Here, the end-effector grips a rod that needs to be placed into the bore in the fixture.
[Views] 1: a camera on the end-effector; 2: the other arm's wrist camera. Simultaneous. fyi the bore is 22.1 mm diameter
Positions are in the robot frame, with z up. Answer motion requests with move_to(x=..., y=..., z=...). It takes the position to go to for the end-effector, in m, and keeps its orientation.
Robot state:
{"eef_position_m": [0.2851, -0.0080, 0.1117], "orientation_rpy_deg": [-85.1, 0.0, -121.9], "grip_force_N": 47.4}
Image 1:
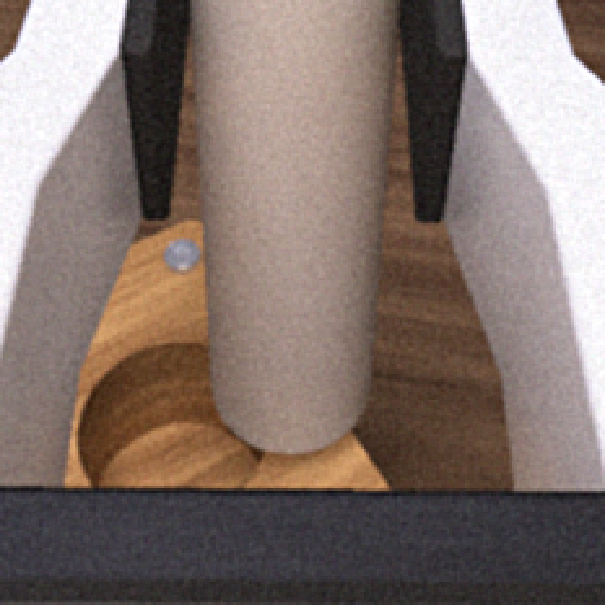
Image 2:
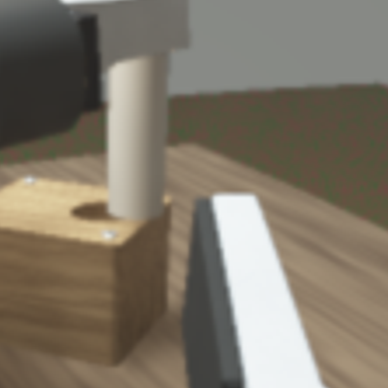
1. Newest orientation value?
[-85.1, 0.0, -121.9]
